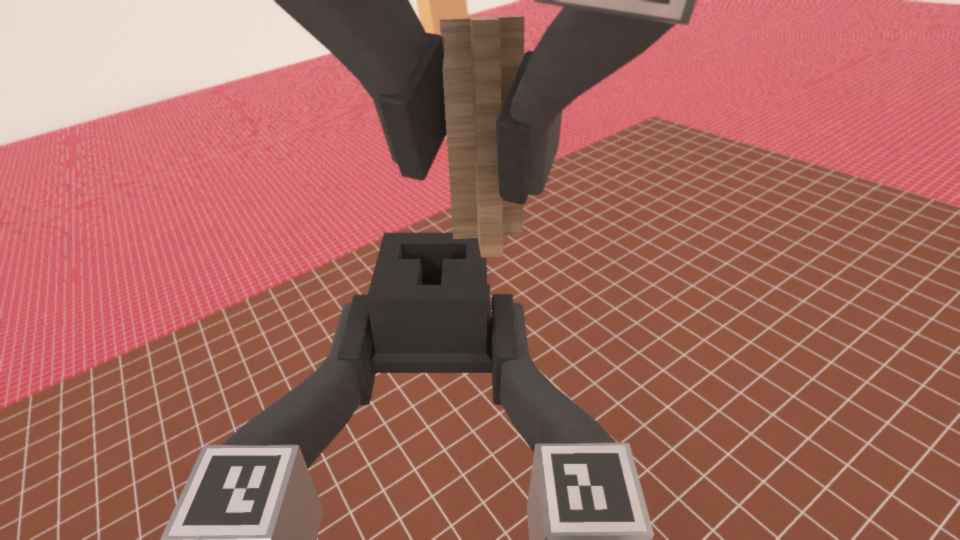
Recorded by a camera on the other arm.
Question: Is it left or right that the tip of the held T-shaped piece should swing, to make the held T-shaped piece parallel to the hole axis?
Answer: left
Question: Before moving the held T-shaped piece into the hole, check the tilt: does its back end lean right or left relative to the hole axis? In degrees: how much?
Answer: 2 degrees left
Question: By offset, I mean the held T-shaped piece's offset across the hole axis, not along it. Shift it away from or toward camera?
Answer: Away
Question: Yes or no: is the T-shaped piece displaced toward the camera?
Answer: Yes
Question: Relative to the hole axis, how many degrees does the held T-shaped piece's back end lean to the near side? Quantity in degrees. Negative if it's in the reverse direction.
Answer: -10
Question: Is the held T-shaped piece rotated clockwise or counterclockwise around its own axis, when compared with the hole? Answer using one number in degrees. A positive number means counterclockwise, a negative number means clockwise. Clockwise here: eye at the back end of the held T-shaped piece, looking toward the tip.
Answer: 4
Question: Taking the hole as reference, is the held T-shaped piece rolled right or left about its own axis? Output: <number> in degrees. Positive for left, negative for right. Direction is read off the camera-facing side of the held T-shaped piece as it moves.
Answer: -4
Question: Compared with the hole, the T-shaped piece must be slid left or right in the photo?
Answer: Left
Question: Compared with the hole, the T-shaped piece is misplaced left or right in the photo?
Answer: Right
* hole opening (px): (431, 263)
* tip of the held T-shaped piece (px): (488, 241)
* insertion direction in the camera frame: [-0.01, 0.79, 0.61]
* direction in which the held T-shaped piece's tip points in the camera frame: [0.03, 0.88, 0.47]
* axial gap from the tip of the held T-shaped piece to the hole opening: 11 mm
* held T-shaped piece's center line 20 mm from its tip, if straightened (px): (490, 155)
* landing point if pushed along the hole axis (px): (488, 279)
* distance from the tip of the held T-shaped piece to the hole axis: 15 mm
